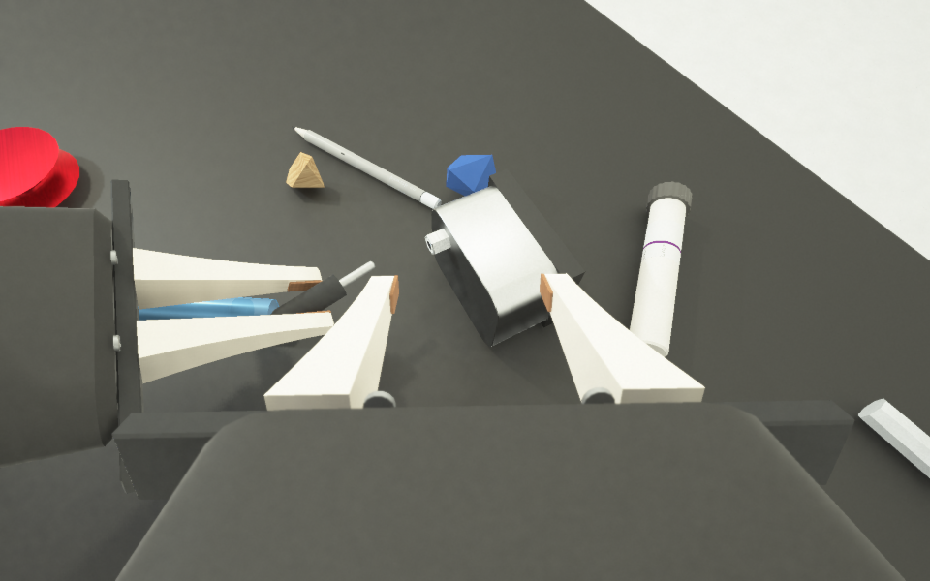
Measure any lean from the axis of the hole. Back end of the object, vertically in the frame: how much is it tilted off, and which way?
9°, down
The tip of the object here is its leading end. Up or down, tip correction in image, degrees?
Down 9°
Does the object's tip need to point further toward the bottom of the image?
Yes
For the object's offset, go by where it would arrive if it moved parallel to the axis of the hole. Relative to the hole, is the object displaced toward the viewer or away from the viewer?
Away from the viewer
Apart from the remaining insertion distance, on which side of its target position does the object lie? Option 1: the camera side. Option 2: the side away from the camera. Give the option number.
2
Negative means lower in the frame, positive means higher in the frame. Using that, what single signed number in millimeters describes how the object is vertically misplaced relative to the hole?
+2 mm
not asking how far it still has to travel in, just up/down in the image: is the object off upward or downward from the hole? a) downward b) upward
b
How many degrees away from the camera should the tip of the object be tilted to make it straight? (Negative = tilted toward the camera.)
-8°
